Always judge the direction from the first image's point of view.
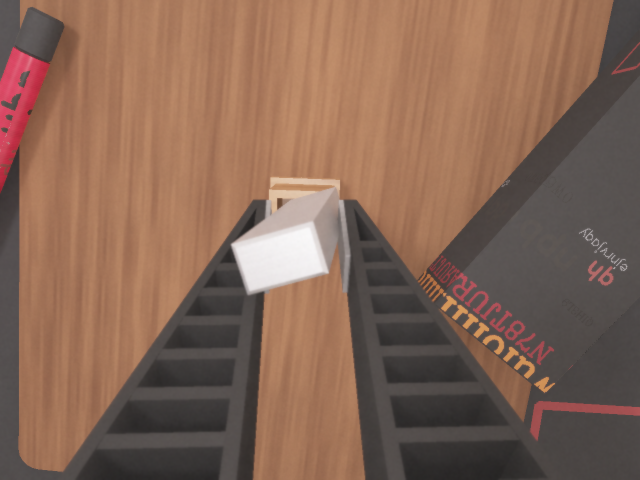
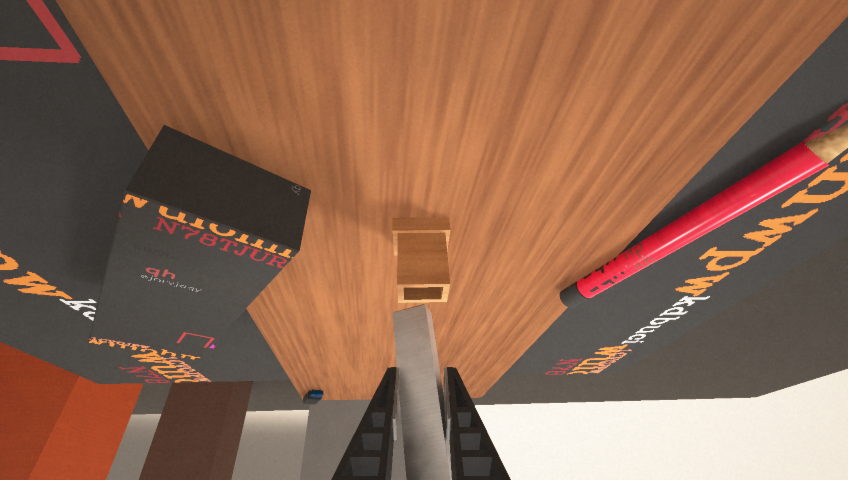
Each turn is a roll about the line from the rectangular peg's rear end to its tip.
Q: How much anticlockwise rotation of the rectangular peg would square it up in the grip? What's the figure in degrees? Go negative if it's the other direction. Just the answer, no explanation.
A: -17
